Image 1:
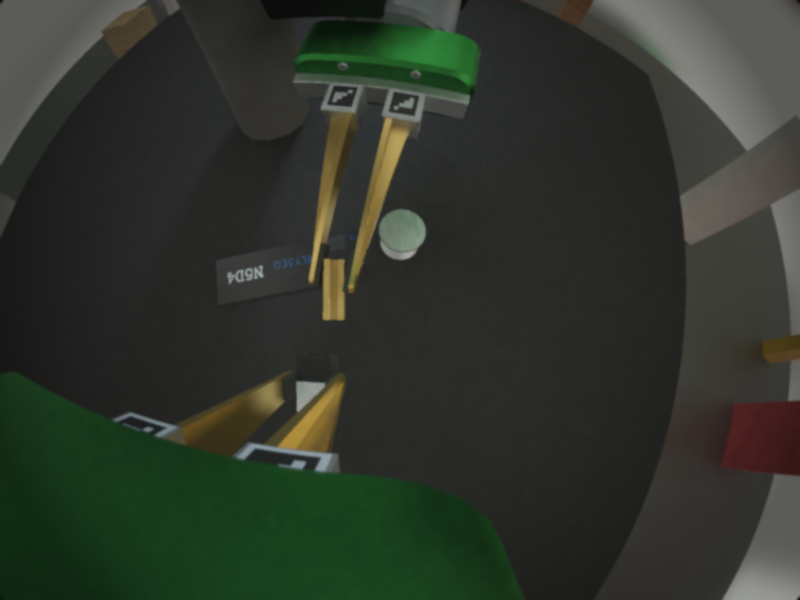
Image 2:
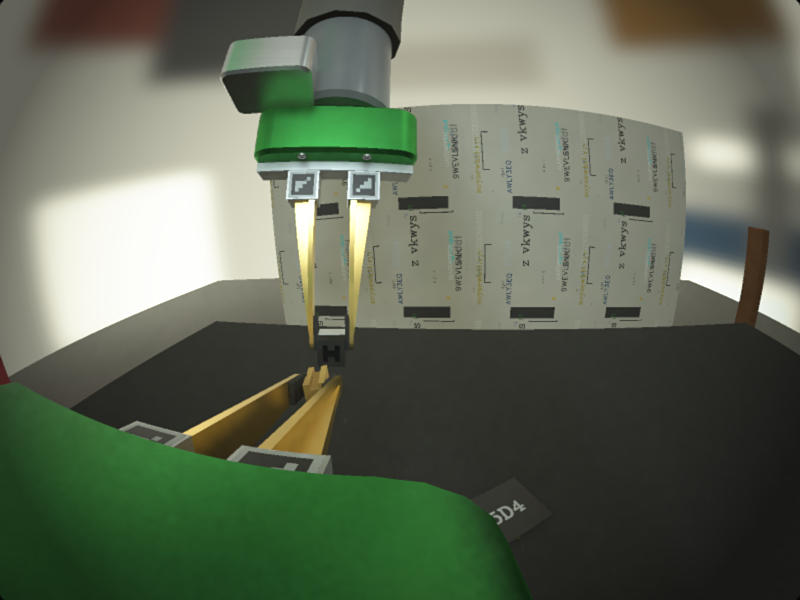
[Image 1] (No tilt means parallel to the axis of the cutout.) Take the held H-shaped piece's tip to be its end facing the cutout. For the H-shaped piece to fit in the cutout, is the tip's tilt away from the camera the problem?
Yes
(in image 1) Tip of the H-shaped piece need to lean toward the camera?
Yes
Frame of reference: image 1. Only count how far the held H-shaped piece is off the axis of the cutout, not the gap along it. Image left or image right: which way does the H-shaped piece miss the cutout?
Image right
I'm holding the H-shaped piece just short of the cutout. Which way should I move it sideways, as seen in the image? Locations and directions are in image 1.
Left.
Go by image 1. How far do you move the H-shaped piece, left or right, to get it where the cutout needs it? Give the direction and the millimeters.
6.5 mm left
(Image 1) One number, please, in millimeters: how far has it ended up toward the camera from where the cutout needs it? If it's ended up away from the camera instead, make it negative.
-3.9 mm
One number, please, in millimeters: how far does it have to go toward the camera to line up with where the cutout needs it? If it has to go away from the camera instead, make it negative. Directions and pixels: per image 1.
+3.9 mm
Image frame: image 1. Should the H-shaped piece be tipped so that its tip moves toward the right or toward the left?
Its tip should move toward the left.
